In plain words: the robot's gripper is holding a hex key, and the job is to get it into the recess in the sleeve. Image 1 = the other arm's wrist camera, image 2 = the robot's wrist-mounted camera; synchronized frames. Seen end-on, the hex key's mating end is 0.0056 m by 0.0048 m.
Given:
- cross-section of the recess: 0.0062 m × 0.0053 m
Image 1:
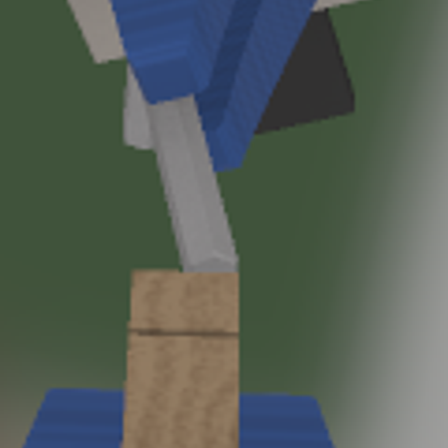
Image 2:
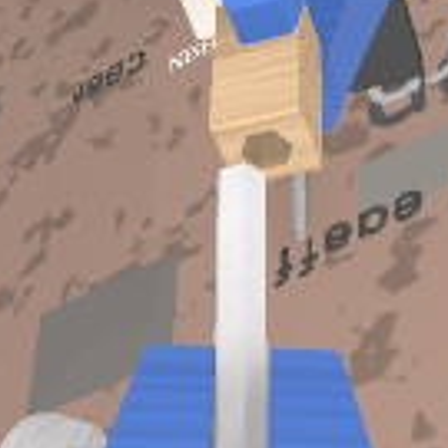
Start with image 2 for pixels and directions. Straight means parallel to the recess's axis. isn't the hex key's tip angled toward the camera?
yes
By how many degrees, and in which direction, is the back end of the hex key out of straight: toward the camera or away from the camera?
10°, away from the camera
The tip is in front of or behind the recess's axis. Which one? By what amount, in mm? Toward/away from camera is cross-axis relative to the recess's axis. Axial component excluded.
1.9 mm in front
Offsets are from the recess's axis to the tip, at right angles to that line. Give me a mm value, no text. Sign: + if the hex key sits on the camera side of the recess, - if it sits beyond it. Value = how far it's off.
1.9
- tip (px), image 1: [212, 274]
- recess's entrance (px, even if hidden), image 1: [184, 308]
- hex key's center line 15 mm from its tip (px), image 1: [187, 176]
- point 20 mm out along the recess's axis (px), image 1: [188, 166]
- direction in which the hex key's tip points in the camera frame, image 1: [0.16, 0.67, -0.73]
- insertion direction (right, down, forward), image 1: [-0.02, 0.70, -0.72]
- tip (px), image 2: [240, 176]
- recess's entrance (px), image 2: [266, 150]
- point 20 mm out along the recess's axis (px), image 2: [263, 278]
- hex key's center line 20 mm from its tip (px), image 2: [240, 334]
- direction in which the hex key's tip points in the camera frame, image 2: [0.01, -0.81, 0.58]
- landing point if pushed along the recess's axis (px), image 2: [242, 136]
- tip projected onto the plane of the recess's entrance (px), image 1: [212, 323]
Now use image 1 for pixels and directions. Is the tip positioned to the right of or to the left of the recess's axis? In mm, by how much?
2.6 mm right
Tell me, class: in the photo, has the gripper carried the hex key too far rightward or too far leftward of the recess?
It has carried it too far rightward.
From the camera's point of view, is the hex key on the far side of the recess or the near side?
The far side
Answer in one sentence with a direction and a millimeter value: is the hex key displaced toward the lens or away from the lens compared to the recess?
It is displaced 2.0 mm away from the lens.
